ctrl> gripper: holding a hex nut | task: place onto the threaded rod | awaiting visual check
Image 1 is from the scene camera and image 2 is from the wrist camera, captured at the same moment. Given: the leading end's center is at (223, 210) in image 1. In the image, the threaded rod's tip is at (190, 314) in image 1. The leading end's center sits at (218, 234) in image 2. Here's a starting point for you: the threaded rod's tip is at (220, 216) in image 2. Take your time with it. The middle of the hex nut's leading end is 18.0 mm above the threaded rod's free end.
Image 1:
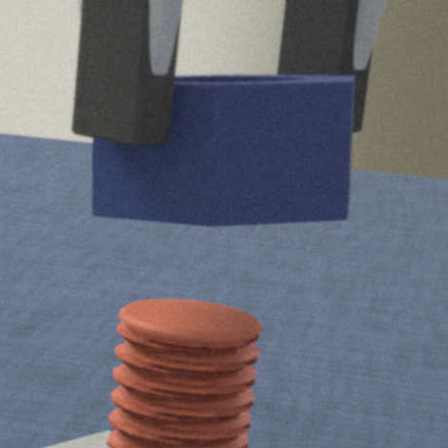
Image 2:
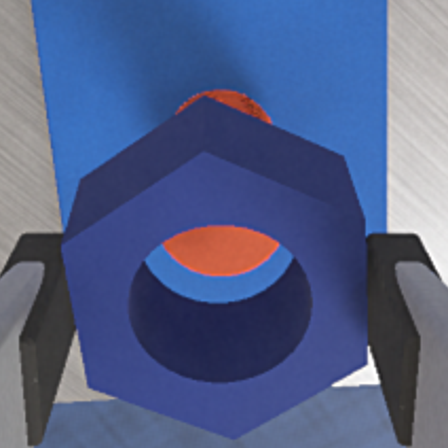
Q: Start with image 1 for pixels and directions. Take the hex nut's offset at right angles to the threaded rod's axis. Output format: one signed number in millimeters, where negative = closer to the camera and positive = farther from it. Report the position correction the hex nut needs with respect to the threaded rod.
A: 2.3
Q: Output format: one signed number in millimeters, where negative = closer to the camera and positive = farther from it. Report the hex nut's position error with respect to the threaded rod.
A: -2.3
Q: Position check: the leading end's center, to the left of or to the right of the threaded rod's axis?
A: right
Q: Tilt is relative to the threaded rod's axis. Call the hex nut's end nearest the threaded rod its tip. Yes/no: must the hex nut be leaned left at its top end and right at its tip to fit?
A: no
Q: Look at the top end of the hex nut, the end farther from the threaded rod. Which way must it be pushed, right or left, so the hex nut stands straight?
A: Right
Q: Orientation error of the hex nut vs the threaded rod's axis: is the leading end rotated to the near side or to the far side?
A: near side
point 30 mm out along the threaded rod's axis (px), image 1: (210, 130)
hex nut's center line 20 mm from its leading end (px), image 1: (226, 81)
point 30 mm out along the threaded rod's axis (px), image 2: (221, 294)
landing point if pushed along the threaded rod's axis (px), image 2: (218, 193)
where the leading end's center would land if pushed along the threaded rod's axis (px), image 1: (211, 320)
